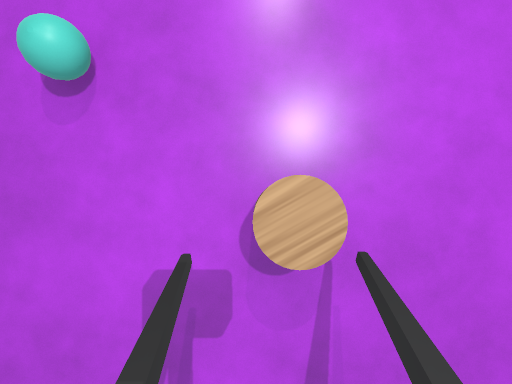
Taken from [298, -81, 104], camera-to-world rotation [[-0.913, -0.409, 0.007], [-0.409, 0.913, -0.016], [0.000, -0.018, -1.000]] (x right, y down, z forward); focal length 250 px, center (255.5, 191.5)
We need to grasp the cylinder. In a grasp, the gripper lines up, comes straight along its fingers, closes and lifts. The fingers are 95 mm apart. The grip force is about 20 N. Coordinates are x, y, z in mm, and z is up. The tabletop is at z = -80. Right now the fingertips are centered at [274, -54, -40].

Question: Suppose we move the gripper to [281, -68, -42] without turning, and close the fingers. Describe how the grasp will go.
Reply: It's held firmly, and lifts cleanly.

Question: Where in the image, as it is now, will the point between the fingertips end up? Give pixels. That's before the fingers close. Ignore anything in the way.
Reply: [272, 228]
